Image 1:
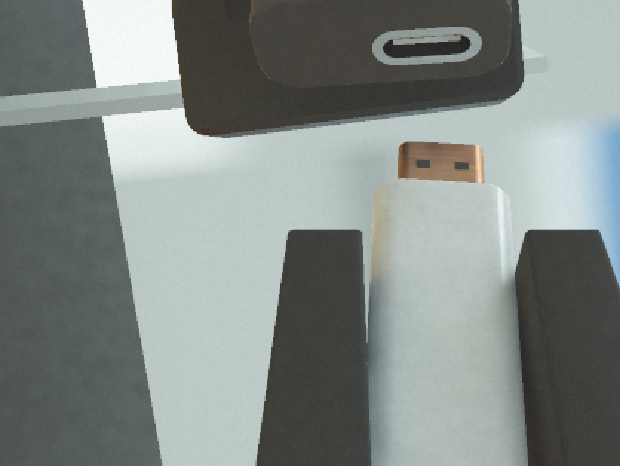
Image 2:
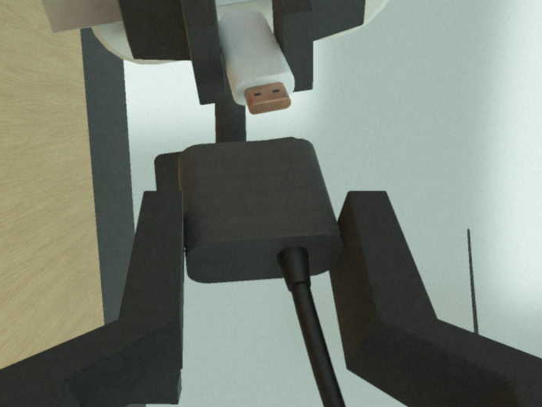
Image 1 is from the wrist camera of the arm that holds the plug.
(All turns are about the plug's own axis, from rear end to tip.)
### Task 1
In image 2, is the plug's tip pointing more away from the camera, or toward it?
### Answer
Toward
